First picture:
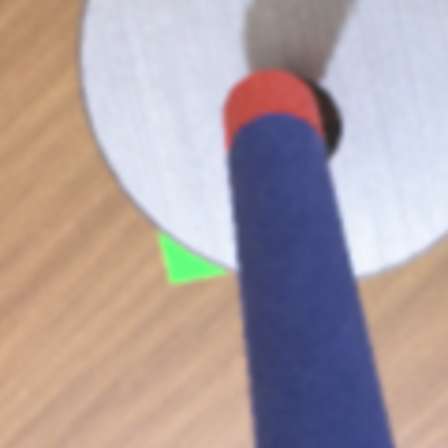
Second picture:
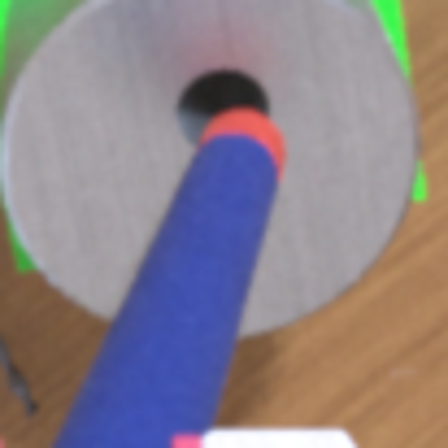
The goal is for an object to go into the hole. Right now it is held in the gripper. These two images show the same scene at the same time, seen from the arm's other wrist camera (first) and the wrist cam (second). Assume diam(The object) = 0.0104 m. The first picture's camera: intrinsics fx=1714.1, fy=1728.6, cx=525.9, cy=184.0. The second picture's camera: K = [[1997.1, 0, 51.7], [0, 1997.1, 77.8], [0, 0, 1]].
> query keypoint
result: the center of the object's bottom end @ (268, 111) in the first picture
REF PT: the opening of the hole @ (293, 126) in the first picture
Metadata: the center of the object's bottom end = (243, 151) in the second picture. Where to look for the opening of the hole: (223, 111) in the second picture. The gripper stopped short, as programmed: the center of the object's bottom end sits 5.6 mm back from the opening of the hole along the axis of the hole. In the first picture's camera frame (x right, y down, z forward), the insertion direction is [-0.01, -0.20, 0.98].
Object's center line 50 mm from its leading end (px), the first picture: (304, 328)
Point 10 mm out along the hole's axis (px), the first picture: (281, 142)
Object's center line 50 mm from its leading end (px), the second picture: (200, 263)
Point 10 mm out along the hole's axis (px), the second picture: (231, 146)
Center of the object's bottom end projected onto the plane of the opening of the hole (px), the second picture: (238, 131)
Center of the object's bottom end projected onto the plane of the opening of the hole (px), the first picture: (275, 103)

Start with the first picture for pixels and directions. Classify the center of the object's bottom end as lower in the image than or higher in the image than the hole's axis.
Higher

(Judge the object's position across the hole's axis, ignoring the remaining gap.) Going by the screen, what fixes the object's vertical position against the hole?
Bring it lower

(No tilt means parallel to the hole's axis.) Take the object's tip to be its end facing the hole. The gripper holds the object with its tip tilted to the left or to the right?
The tip is tilted to the left.

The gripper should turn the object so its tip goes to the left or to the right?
So the tip goes to the right.

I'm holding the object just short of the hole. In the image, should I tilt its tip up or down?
Down

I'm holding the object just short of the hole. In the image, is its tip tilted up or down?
Up
